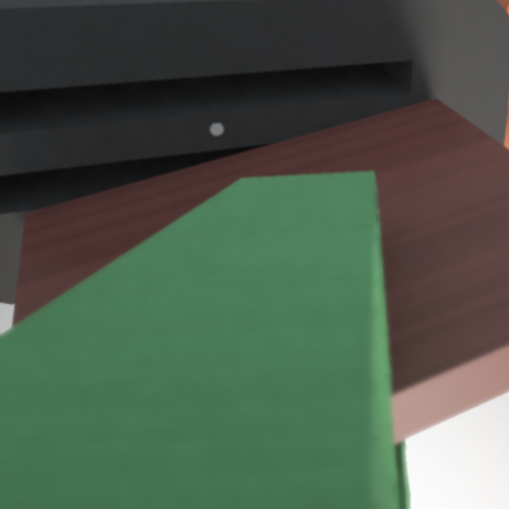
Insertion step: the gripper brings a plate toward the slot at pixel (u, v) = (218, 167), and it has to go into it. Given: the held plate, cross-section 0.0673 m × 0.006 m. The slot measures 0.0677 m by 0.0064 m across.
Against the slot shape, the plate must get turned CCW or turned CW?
CW

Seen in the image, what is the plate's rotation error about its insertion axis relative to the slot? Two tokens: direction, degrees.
anticlockwise 10

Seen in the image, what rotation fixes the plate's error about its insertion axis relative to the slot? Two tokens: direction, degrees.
clockwise 10

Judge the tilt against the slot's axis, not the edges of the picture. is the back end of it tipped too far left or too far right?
right

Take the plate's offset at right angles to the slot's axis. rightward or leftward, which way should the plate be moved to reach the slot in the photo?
leftward

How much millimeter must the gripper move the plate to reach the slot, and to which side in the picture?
5 mm to the left

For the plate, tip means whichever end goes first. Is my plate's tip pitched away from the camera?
Yes.
